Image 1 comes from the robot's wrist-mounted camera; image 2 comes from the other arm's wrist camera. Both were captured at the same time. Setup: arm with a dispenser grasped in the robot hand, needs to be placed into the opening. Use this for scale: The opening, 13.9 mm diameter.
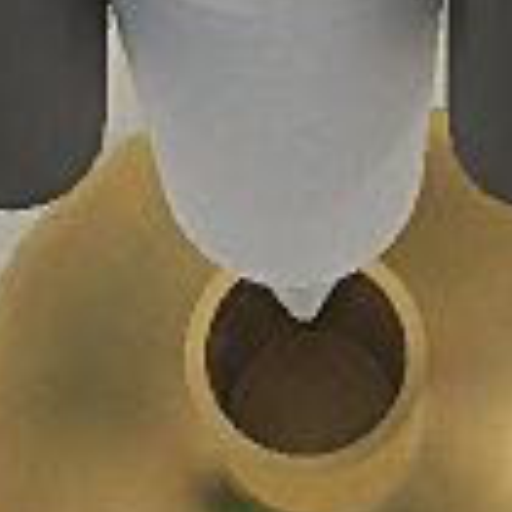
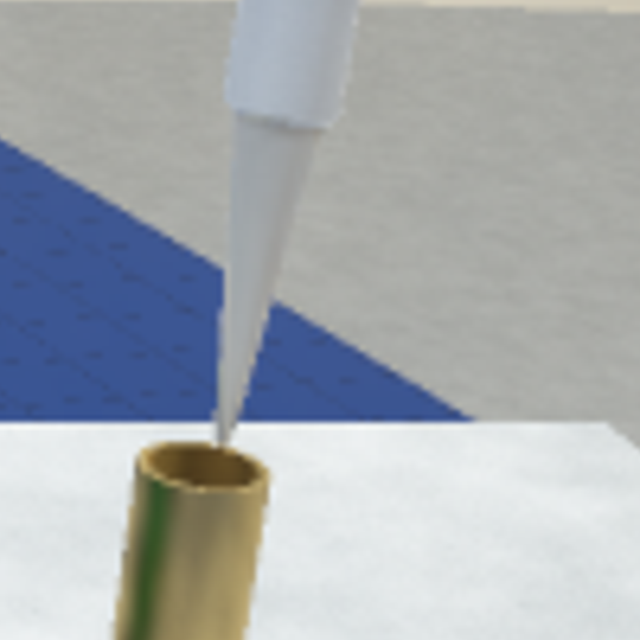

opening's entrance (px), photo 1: [305, 354]
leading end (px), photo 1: [303, 304]
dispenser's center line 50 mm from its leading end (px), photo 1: [289, 117]
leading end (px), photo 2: [222, 441]
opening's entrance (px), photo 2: [203, 466]
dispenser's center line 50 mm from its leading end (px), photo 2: [293, 37]
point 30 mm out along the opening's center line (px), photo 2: [238, 228]
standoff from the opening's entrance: 3 mm
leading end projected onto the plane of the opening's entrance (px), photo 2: [219, 461]
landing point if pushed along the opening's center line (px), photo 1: [304, 309]
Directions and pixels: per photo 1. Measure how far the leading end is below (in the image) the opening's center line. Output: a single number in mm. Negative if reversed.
-3
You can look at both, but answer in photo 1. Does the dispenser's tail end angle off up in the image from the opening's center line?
yes
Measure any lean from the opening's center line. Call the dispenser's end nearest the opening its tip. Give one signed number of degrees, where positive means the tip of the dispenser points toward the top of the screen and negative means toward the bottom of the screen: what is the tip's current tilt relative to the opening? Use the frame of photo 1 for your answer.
-3
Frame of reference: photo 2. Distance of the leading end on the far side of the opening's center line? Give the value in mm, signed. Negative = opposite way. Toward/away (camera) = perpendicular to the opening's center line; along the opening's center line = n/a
3
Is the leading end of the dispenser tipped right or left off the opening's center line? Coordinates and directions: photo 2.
left
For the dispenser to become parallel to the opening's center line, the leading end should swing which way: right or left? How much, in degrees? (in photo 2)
right, 2°
